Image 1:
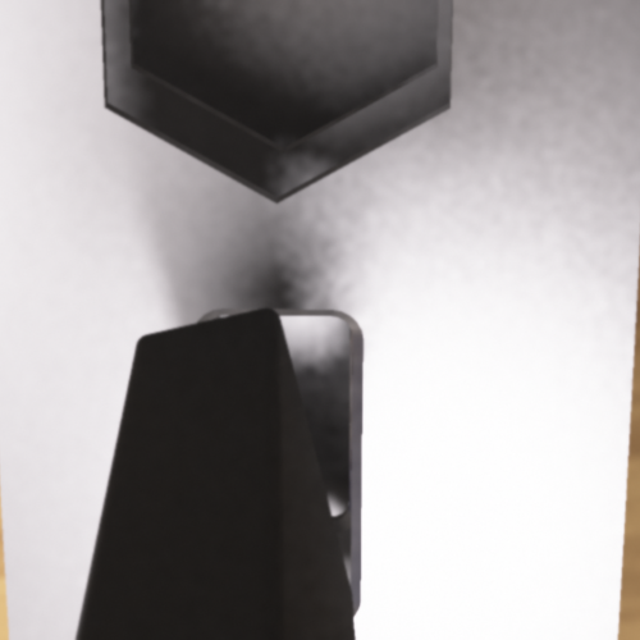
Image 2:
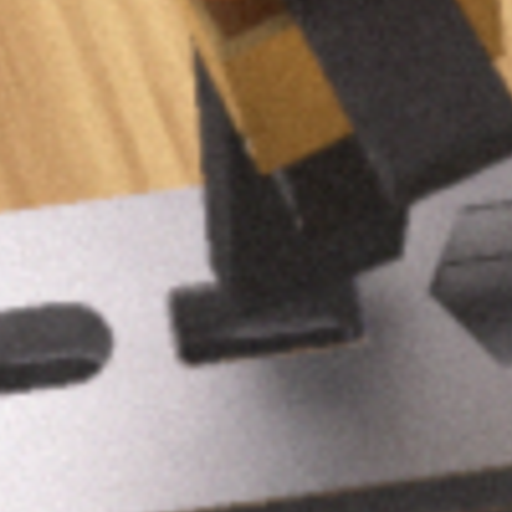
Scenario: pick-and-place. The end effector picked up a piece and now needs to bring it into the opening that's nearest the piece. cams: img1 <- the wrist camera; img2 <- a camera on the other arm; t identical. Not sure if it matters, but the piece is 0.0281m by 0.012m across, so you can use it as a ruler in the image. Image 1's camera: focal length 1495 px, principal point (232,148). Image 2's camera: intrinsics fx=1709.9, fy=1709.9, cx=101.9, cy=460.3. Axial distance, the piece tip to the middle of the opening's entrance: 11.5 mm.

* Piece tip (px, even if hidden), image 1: (246,470)
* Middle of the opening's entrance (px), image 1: (278,471)
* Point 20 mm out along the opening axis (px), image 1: (269,590)
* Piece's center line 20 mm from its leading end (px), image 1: (242,612)
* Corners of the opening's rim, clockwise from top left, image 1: (202,319), (352,320), (350,617), (208,613)
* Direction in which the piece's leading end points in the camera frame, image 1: [0.02, -0.29, 0.96]
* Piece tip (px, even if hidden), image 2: (305,260)
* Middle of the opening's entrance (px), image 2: (267,314)
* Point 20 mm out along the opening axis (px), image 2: (271,248)
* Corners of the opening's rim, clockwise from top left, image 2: (169,292), (351,266), (367,338), (181,364)
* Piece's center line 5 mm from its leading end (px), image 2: (306,244)
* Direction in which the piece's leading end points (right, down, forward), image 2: [0.09, 0.37, 0.92]
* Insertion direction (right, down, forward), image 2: [0.06, 0.41, 0.91]
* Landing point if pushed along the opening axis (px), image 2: (302,298)
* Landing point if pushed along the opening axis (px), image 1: (254,411)
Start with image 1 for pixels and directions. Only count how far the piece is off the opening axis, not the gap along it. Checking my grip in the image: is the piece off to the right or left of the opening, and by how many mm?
Left, 2.7 mm
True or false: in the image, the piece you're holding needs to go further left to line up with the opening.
False
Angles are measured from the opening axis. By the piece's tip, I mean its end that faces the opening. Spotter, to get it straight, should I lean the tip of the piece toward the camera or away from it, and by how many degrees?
Away from the camera, 2°
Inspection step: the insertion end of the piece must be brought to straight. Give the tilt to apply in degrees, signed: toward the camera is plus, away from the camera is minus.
-2°
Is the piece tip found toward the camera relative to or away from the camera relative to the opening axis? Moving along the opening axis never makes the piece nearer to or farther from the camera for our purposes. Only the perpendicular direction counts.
Toward
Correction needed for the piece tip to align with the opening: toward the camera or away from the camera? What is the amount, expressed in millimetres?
Away, 5.7 mm
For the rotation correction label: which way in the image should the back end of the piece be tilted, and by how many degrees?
Left, 3°
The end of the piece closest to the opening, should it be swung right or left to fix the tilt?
It should be swung right.
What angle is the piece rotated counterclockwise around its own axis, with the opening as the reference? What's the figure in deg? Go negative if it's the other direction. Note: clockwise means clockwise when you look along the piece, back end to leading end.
13
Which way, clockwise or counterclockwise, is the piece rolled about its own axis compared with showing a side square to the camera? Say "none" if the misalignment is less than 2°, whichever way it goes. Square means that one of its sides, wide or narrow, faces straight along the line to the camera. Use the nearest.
Counterclockwise
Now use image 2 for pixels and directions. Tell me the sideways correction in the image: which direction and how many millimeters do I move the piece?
Left, 5.2 mm
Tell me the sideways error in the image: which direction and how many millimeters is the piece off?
Right, 5.2 mm
